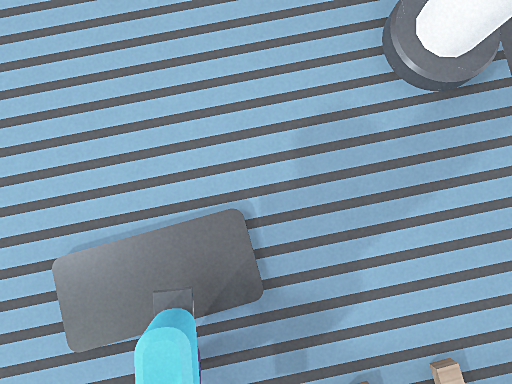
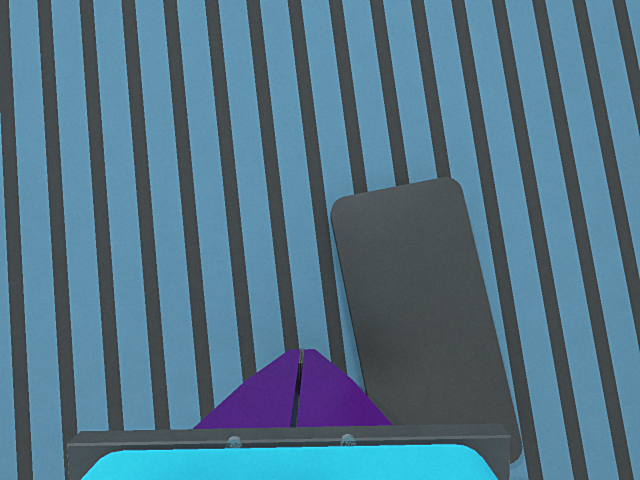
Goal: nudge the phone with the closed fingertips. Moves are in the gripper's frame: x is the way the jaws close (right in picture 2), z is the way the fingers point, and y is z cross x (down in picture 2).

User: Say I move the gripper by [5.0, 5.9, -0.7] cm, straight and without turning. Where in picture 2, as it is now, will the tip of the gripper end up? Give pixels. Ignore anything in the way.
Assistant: [398, 478]

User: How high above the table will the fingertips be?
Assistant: 0.5 cm

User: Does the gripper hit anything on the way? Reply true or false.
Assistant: true
